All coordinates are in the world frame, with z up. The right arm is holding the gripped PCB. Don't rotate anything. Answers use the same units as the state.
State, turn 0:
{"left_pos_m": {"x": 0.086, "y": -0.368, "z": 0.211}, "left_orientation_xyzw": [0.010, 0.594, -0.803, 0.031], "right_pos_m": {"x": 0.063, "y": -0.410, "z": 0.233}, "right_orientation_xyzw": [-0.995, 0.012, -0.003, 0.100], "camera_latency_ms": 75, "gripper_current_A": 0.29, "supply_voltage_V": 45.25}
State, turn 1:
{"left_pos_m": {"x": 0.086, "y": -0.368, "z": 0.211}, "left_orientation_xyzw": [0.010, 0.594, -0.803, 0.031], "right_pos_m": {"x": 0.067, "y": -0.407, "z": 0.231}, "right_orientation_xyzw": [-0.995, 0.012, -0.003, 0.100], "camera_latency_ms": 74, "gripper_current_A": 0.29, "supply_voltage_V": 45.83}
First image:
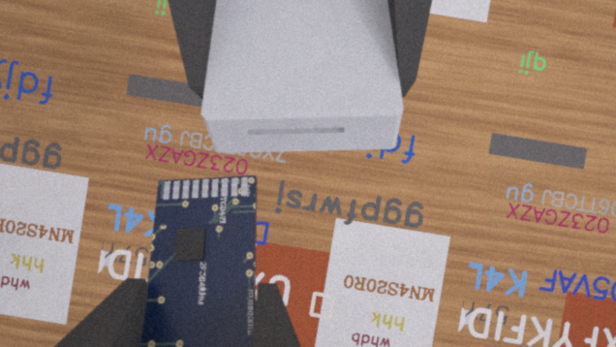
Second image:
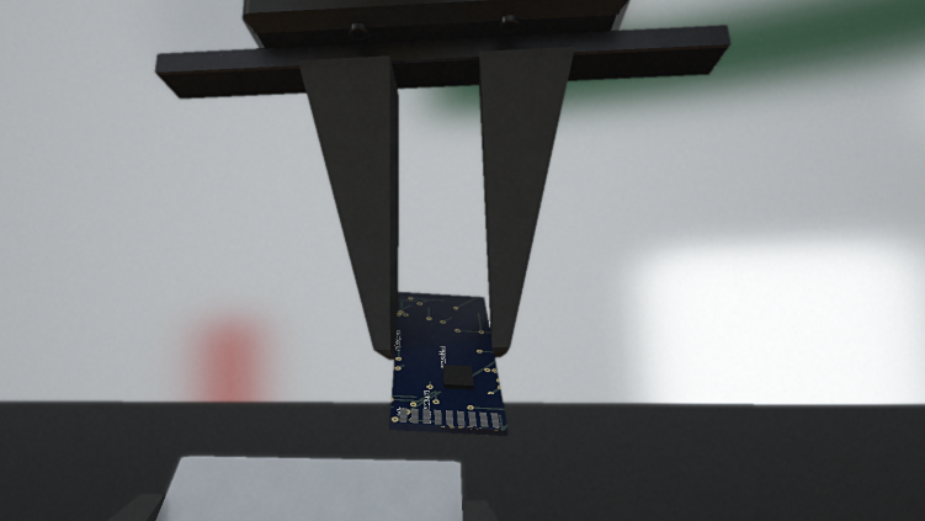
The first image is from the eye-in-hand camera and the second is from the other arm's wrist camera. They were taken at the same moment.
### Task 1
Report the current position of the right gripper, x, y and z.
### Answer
{"x": 0.067, "y": -0.407, "z": 0.231}
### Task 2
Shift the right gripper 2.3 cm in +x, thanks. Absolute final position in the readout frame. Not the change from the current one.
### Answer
{"x": 0.090, "y": -0.407, "z": 0.231}
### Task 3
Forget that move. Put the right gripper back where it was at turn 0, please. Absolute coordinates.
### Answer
{"x": 0.063, "y": -0.410, "z": 0.233}
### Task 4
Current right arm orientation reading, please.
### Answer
[-0.995, 0.012, -0.003, 0.100]
